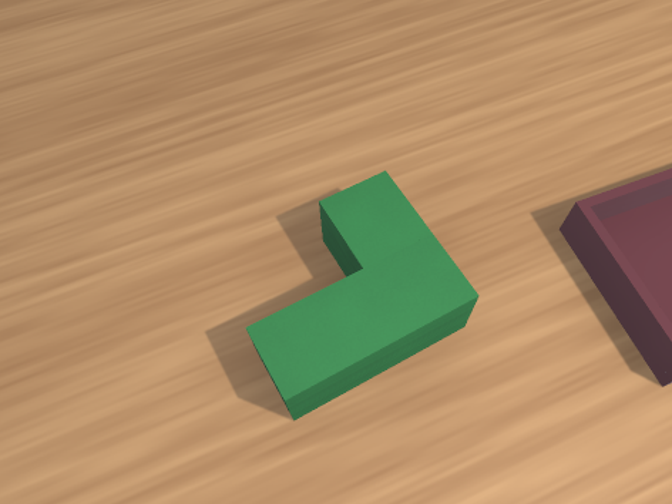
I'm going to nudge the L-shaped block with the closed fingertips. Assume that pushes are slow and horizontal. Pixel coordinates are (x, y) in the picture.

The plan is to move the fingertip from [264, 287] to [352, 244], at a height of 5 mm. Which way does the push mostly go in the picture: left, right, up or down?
right

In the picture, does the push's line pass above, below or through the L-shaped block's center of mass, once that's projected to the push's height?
Above it

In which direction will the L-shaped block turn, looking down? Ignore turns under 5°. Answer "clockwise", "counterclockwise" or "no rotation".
clockwise
